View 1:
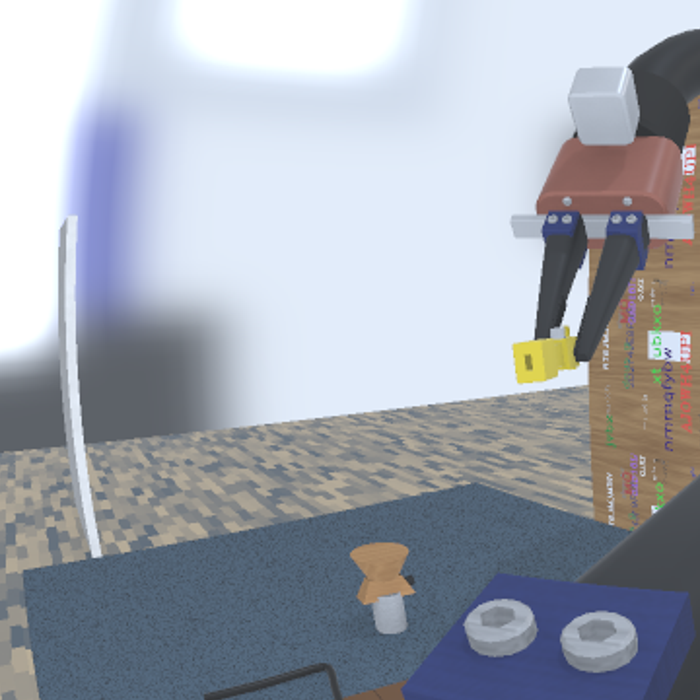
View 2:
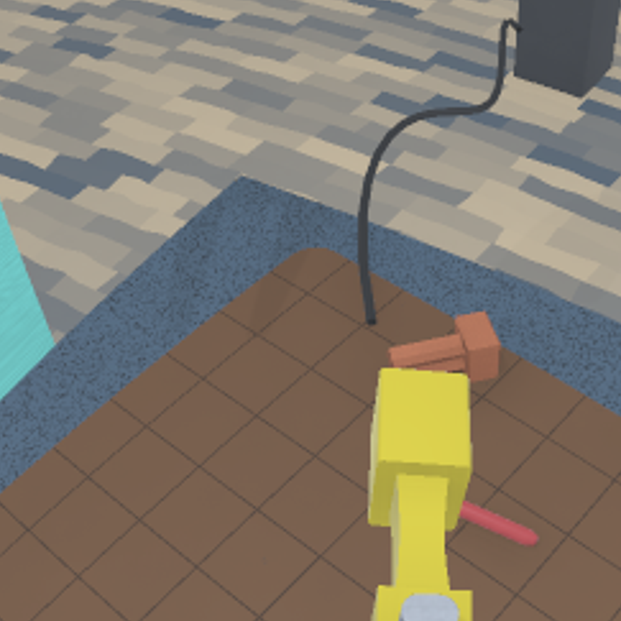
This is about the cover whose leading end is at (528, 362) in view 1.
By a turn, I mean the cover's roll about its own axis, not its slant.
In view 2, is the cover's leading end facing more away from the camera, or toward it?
Away
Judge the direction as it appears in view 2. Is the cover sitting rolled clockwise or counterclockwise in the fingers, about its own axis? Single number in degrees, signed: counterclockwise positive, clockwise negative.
-7
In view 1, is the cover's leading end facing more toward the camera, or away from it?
Toward
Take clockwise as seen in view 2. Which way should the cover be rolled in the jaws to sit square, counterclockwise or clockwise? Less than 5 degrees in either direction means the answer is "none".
Counterclockwise
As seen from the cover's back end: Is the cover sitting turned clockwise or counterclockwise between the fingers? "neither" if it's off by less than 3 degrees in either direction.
Clockwise
